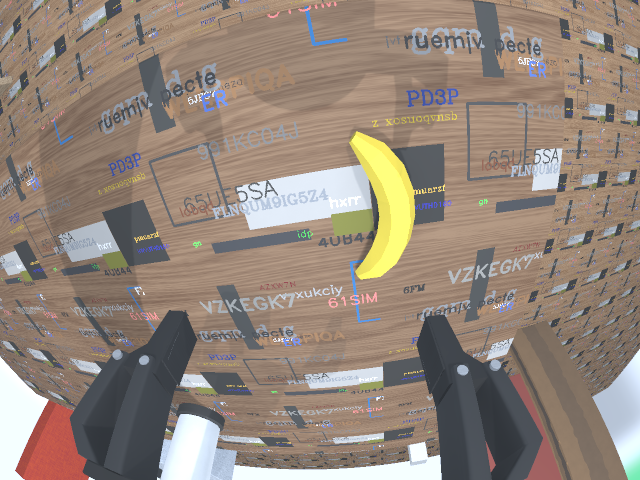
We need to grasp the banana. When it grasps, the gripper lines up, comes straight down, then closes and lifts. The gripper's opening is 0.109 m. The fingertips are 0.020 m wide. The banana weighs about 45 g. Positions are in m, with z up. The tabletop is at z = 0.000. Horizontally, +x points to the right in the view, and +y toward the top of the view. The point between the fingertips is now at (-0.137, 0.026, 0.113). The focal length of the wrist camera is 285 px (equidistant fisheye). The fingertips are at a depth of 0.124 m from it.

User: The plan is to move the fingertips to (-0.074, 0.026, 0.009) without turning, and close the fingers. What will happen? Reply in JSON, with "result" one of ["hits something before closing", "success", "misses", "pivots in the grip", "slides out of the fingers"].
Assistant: {"result": "success"}

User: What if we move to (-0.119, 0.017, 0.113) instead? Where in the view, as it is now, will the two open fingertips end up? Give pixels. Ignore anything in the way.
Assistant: (230, 342) and (450, 340)

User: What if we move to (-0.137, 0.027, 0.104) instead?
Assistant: (197, 312) and (416, 316)
